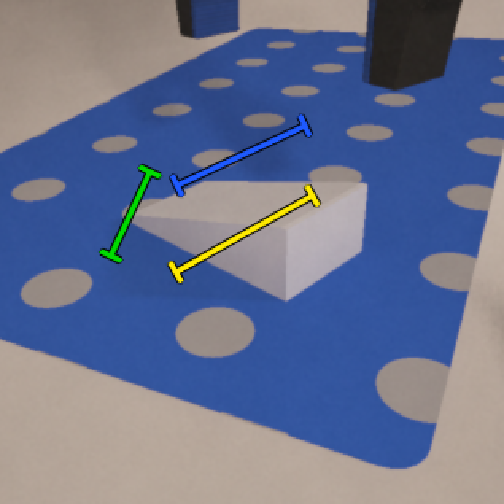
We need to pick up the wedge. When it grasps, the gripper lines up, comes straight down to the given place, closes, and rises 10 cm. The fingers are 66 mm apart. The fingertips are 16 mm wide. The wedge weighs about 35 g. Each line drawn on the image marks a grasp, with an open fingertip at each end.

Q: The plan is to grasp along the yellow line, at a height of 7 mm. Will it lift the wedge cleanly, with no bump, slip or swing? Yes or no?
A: Yes
